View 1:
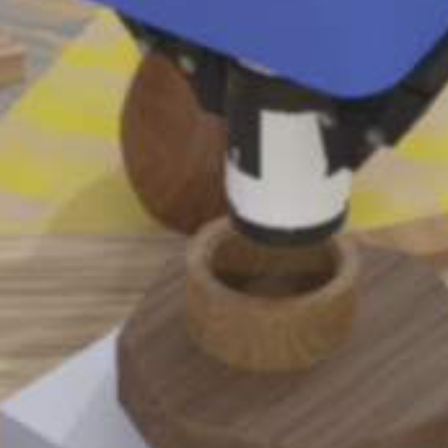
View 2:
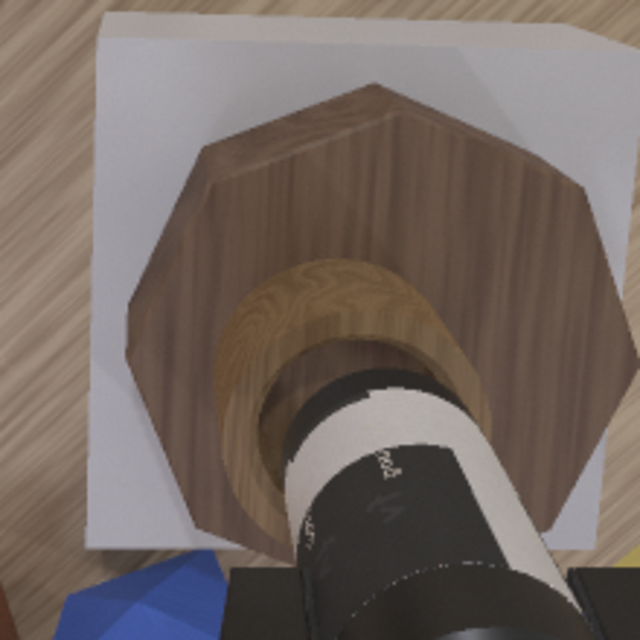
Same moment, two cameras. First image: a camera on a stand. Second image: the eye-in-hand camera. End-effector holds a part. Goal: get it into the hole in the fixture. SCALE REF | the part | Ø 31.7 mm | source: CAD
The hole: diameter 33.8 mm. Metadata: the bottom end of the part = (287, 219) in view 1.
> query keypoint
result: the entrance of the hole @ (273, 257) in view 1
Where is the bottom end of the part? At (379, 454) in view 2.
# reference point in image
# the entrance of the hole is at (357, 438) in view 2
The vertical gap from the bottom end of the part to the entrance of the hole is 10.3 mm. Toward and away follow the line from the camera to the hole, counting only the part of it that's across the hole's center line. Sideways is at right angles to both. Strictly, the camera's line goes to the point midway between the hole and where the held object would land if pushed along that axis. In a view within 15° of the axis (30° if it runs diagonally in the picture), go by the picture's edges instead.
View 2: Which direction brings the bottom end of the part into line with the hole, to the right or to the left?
Left
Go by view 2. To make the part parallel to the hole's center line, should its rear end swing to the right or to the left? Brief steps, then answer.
Leading end at (379, 454)
30 mm back along its center line: (436, 613)
If it were straight, that would be at (444, 613)
The difference has a component of 7.3 px to the left
At about 8.1 px/mm, that's 7.3 / 8.1 = 0.9 mm
Its rear end leans asin(0.9 / 30) = 2° that way, so its leading end points to the right
=> Right
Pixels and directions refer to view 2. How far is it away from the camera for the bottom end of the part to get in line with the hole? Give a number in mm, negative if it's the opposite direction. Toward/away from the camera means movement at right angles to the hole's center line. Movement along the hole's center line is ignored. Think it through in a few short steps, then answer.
View 2: leading end at (379, 454), hole at (357, 438)
View 1: leading end at (287, 219), hole at (273, 257)
Let g be the gap along the axis, d the offset away from view 2's camera, and s the offset to the right in view 2
s ≈ 2.4 mm
In view 2 it looks 3.1 mm out along the axis: 0.6 g + 0.8 d - 0.01 s = 3.1
In view 1 it looks 10.1 mm out along the axis: 0.82 g - 0.55 d - 0.15 s = 10.1
Solving: g = 10.2 mm, d = -3.8 mm
=> 3.8
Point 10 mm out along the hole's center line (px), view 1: (274, 225)
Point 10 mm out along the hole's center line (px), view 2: (372, 478)
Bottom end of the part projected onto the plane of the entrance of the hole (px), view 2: (363, 414)
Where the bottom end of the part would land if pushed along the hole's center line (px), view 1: (286, 251)
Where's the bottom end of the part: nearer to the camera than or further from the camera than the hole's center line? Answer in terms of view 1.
Further
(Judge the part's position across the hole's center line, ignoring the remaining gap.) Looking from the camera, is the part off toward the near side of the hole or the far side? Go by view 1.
Far side
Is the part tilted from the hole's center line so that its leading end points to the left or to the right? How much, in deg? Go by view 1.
Right, 1 deg
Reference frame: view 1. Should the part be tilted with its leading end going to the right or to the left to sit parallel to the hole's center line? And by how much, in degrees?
Left, 1 deg
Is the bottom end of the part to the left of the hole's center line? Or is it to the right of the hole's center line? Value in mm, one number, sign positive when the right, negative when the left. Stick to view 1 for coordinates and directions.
3.3
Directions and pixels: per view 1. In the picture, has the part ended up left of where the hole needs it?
No
